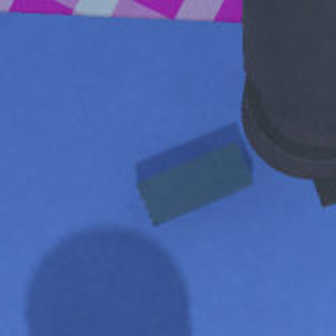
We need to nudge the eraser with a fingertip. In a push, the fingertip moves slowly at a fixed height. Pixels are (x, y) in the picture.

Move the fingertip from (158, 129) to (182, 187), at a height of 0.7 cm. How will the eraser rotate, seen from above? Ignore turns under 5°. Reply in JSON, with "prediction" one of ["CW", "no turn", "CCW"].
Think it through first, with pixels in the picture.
In the picture, it goes mostly down.
The center of mass is at (194, 184).
The push's line passes left of the center of mass.
Pushing down, left of the center of mass, turns it counterclockwise.
Answer: {"prediction": "CCW"}
